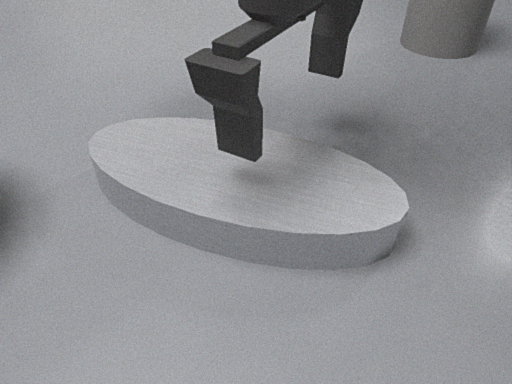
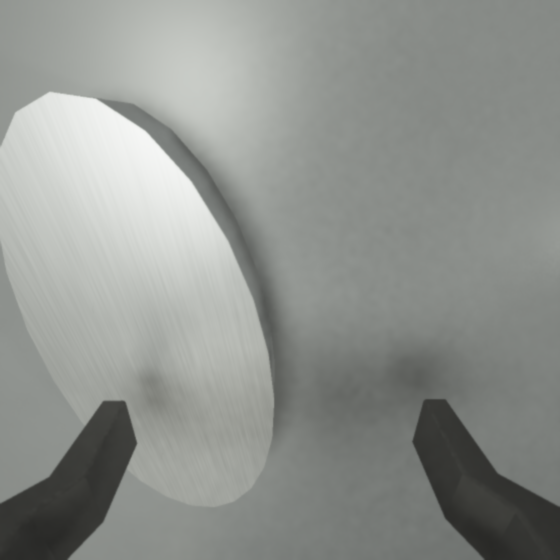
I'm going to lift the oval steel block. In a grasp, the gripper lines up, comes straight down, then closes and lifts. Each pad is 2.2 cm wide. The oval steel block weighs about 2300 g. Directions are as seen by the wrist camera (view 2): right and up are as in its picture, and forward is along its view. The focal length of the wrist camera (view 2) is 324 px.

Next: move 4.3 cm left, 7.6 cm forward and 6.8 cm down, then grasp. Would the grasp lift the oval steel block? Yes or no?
No
